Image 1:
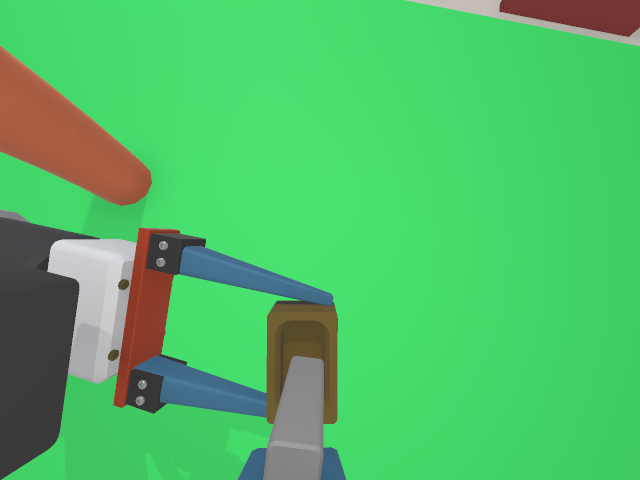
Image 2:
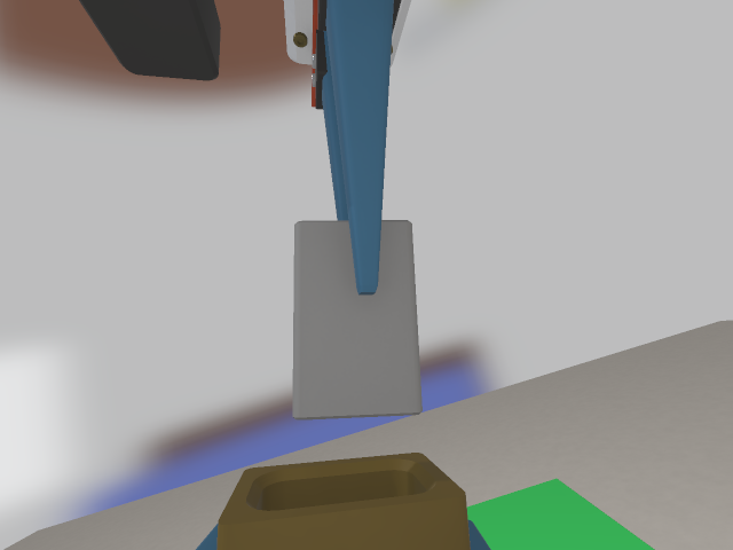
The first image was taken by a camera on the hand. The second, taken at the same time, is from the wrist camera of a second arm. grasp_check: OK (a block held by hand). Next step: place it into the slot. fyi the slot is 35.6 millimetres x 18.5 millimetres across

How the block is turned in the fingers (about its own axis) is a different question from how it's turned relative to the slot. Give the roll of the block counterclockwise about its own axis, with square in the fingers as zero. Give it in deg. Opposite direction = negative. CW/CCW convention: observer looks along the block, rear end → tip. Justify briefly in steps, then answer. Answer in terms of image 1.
Across its tip, its midline runs from (288, 394) to (318, 398)
Square in the fingers, that would run from (288, 395) to (318, 396)
So it's rolled about 6° clockwise
So: -6
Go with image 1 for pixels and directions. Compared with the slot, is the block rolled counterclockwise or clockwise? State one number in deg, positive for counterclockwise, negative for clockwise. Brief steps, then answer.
Across its tip, its midline runs from (288, 394) to (318, 398)
Matched to the slot, that would run from (288, 395) to (318, 396)
So it's rolled about 7° clockwise
So: -7
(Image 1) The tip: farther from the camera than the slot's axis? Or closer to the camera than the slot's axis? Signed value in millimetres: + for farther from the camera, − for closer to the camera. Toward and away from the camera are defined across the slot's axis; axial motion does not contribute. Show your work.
Image 1: tip at (303, 396), slot at (302, 368)
Image 2: tip at (357, 412), slot at (342, 480)
Let g be the gap along the axis, d the offset away from image 1's camera, and s the offset to the right in image 1
s ≈ 1.6 mm
In image 1 it looks 9.2 mm out along the axis: 0.41 g + 0.91 d - 0.01 s = 9.2
In image 2 it looks 13.5 mm out along the axis: 0.95 g + 0.33 s = 13.5
Solving: g = 13.7 mm, d = 4.0 mm
So: 4.0
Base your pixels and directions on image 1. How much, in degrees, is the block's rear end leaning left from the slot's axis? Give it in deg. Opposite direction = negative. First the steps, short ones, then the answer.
Tip at (303, 396)
30 mm back along its center line: (295, 457)
If it were straight, that would be at (298, 457)
The difference has a component of 3.0 px left
At about 3.78 px/mm, that's 3.0 / 3.78 = 0.8 mm
Its rear end leans asin(0.8 / 30) = 2° that way, so its tip points right
So: 2
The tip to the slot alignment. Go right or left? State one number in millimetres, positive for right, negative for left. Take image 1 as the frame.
-1.6
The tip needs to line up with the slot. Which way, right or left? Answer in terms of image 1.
Left
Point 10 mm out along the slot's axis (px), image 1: (300, 380)
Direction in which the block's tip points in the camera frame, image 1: [0.02, -0.01, 1.00]
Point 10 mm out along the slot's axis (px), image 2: (341, 432)
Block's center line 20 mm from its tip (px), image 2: (355, 326)
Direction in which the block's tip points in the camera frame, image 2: [0.03, 0.98, -0.18]
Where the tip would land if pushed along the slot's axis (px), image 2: (359, 476)
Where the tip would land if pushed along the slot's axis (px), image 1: (305, 378)
